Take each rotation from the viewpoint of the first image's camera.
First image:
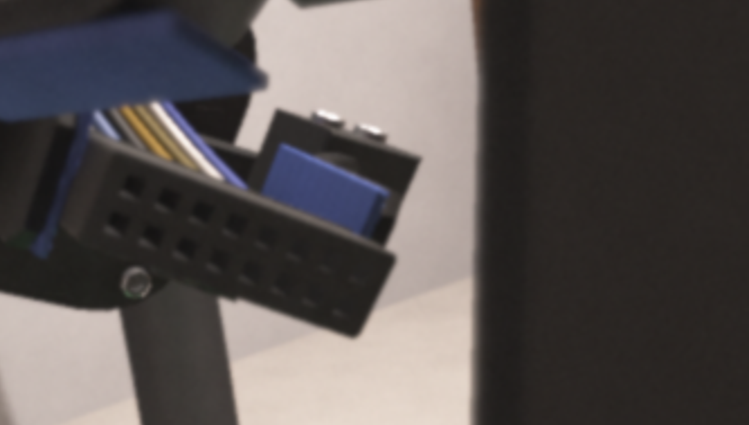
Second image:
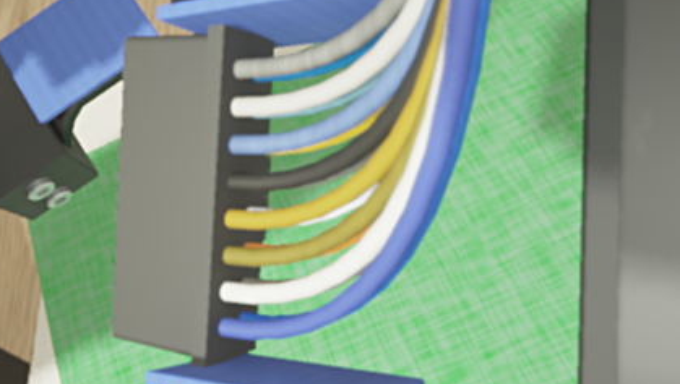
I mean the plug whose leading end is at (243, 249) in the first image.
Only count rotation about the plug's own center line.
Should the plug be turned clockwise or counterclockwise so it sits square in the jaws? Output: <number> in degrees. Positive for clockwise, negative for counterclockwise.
-5
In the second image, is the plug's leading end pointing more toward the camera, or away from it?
Away
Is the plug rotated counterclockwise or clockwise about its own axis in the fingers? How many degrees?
5° clockwise
